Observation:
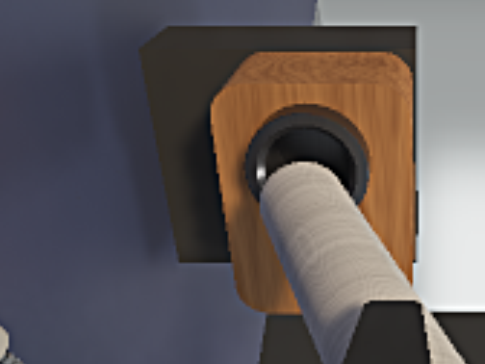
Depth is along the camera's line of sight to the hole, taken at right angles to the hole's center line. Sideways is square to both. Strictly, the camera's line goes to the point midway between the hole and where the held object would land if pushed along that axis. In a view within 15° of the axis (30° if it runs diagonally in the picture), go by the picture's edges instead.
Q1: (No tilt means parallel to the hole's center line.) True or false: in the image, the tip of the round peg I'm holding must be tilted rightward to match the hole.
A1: True

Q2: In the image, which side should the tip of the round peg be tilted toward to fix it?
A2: Right

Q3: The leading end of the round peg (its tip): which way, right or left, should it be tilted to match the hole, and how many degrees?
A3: Right, 18.6°

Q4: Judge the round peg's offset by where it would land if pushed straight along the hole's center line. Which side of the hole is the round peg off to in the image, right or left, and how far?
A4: Right, 1.4 mm

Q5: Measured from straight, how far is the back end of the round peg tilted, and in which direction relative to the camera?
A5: 8.4°, toward the camera

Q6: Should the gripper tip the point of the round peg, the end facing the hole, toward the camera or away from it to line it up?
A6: Toward the camera

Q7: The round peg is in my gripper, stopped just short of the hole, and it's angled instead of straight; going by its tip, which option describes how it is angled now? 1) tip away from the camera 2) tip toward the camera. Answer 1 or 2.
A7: 1
